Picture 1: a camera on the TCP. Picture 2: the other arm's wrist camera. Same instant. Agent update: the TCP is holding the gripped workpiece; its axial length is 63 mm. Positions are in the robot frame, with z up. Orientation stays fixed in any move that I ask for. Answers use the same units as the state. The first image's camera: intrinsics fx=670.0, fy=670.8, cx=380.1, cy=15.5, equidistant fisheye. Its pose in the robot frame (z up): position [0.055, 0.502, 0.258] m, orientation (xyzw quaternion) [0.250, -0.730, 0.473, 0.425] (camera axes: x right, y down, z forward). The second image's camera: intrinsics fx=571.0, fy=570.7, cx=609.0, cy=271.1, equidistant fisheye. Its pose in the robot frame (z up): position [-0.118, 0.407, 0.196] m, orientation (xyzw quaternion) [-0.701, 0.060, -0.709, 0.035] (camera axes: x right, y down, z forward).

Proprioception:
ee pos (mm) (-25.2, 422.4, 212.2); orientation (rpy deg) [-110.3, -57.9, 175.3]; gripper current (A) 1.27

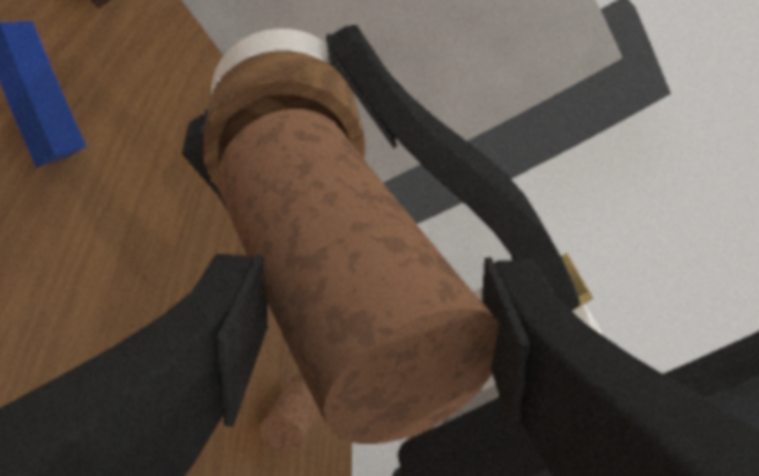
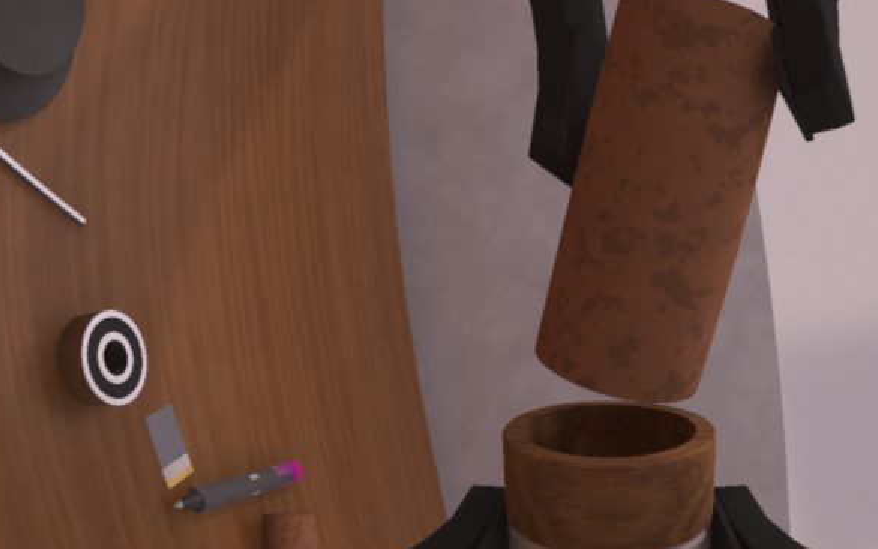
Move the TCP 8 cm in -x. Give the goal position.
(-105.2, 422.4, 212.2)
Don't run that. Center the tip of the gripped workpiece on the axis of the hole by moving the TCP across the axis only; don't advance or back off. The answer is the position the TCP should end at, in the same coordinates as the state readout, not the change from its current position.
(-27.4, 422.6, 210.8)
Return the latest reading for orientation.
[-110.3, -57.9, 175.3]
